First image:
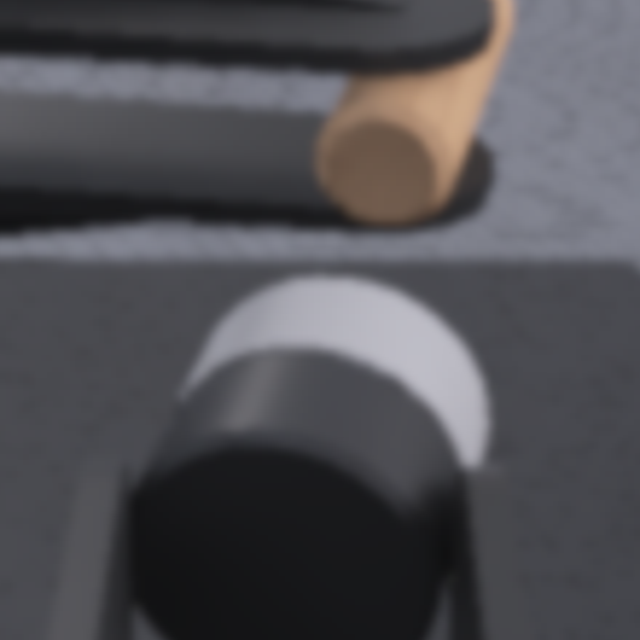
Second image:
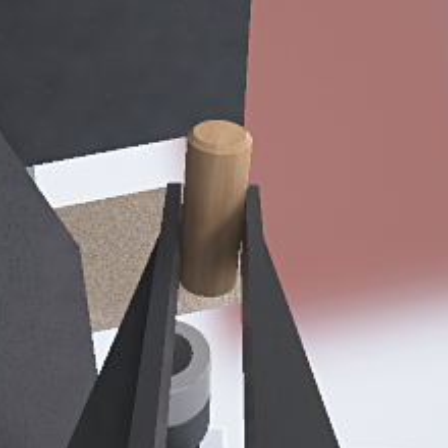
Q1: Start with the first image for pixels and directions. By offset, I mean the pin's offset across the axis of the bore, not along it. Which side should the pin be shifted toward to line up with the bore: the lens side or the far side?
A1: the far side
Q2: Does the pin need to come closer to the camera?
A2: No.
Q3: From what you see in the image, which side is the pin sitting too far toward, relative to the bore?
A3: The left
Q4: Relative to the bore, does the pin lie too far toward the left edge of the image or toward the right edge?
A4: It lies too far toward the left edge.
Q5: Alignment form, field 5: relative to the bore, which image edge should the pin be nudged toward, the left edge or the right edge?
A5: Right edge
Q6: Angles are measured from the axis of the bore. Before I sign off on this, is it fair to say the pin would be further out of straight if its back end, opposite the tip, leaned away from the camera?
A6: No
